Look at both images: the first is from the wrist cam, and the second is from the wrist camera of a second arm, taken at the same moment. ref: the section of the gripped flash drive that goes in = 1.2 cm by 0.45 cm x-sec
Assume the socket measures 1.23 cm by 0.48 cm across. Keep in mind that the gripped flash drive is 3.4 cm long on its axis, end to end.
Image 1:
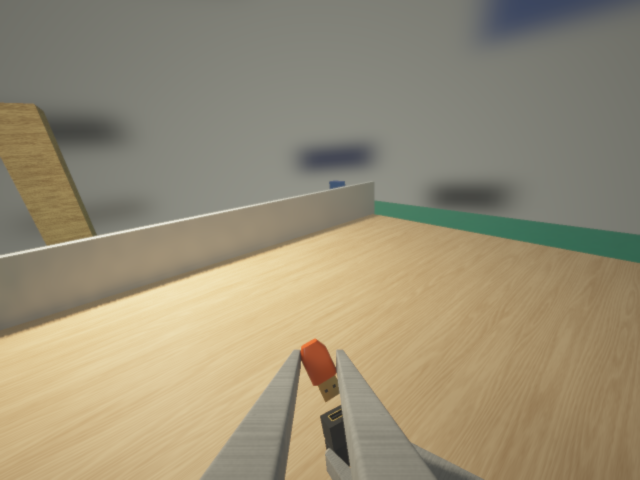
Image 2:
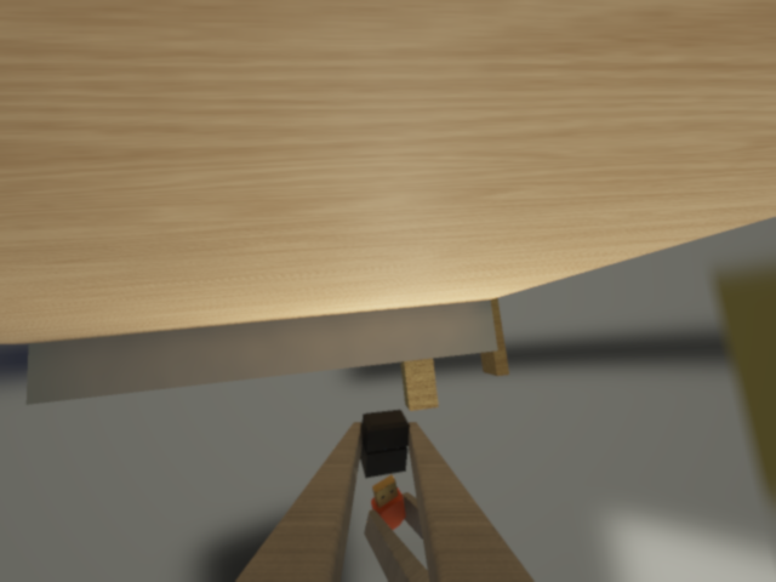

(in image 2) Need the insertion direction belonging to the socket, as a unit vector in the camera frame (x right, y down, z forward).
[0.07, -0.97, -0.23]

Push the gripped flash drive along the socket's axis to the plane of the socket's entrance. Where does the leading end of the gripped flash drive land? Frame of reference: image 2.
[385, 464]

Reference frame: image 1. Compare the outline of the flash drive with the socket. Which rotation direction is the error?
Clockwise

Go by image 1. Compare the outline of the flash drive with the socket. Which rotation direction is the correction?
Counterclockwise

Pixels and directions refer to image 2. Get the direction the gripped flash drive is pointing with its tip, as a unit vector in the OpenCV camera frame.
[-0.12, -0.91, -0.38]

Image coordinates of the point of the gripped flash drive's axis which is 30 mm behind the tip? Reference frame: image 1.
[311, 349]

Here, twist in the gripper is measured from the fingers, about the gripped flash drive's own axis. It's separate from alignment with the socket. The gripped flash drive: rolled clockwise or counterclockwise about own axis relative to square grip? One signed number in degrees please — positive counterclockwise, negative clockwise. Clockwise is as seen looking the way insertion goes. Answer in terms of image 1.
12

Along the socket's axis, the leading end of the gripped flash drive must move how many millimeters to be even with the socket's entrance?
11.7 mm

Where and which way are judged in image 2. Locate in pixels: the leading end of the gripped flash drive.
[383, 483]

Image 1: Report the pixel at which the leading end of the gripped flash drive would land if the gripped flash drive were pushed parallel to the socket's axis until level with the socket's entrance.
[337, 414]

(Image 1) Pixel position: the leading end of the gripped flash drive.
[333, 395]

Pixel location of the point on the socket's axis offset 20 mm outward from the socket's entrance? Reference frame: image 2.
[379, 497]

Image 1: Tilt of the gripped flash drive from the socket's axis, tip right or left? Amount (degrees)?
right, 14 degrees

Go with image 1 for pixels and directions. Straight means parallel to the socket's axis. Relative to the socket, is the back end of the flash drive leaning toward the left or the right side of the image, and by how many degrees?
Toward the left side, 14 degrees

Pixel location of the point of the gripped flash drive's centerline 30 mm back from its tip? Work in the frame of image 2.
[390, 519]

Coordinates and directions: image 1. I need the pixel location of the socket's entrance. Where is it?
[339, 413]

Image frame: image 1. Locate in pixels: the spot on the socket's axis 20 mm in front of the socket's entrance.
[333, 380]

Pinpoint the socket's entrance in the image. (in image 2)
[382, 464]

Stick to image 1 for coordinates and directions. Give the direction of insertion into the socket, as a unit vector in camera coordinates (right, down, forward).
[0.19, 0.98, 0.00]
